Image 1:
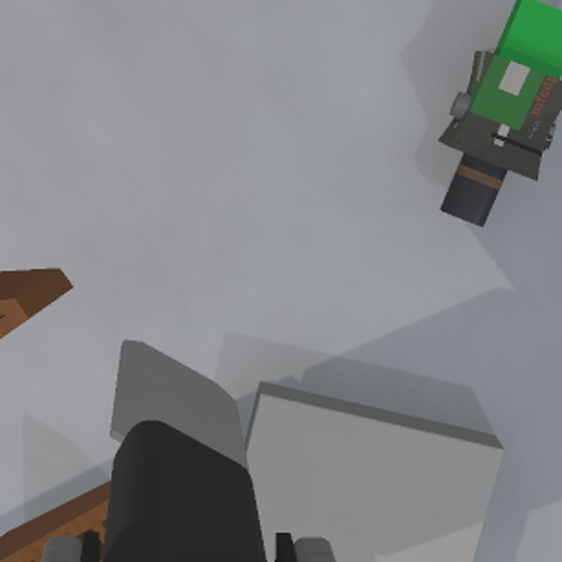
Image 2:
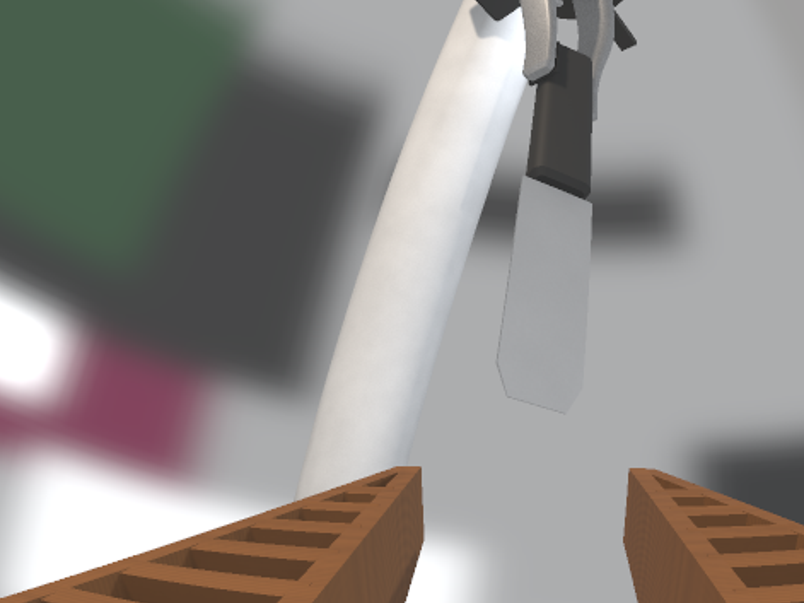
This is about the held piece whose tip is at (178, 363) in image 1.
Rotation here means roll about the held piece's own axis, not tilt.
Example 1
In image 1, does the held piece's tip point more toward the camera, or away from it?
away
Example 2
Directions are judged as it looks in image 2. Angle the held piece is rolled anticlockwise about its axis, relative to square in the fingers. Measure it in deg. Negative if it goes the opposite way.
29
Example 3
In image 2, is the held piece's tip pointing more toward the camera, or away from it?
toward
